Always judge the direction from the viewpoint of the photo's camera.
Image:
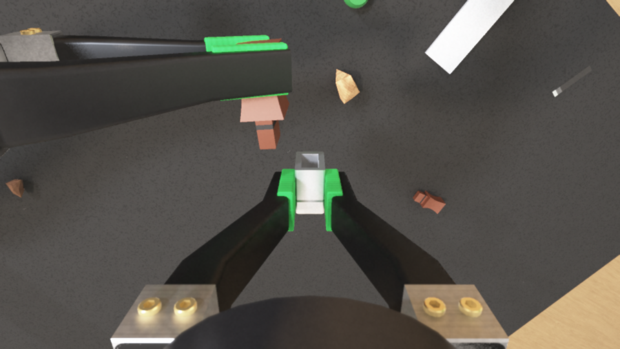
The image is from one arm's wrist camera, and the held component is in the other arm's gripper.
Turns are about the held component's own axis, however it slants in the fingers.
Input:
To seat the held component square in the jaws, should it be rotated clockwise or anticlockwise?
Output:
Anticlockwise
